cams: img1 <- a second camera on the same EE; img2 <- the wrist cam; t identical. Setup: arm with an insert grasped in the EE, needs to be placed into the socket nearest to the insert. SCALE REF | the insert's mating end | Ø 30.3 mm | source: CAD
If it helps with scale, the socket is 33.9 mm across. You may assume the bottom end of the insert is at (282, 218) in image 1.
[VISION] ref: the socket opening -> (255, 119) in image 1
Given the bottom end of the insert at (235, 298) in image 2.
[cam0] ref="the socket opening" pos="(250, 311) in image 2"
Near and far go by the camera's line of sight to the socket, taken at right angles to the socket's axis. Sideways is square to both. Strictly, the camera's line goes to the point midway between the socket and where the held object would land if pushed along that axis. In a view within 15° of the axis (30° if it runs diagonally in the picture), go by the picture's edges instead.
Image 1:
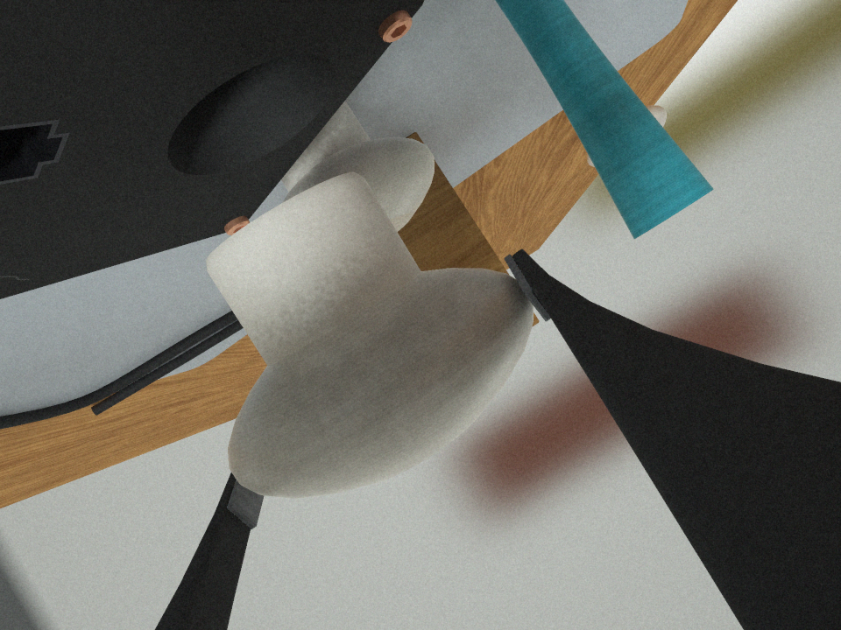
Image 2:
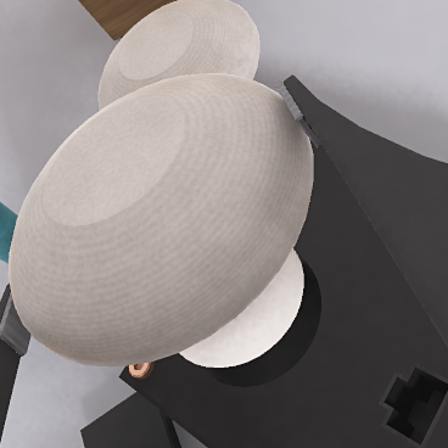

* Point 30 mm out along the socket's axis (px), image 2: (186, 255)
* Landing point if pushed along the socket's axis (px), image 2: (276, 333)
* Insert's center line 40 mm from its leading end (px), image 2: (126, 173)
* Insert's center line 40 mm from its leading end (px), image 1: (407, 417)

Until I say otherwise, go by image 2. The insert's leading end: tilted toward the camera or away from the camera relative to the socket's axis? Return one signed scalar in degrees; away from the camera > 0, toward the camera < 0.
-7

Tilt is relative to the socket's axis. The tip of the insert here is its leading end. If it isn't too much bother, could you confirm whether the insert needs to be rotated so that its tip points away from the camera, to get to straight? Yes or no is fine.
Yes
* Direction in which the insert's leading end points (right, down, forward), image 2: [0.49, 0.65, 0.58]

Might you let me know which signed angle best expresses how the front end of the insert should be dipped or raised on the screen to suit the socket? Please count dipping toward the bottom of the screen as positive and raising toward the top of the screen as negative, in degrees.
-6°
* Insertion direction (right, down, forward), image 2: [0.49, 0.54, 0.69]

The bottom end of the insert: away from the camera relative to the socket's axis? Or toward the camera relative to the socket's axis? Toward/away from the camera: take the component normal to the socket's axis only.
Toward

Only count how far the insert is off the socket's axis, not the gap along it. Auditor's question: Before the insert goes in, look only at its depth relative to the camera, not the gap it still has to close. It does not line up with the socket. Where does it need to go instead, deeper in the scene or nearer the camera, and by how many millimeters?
Deeper in the scene, 8.6 mm
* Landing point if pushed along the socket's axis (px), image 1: (220, 119)
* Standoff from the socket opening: 20.1 mm

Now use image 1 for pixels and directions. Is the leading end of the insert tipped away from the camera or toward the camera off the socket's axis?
Toward

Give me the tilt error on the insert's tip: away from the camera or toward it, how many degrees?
Toward the camera, 9°
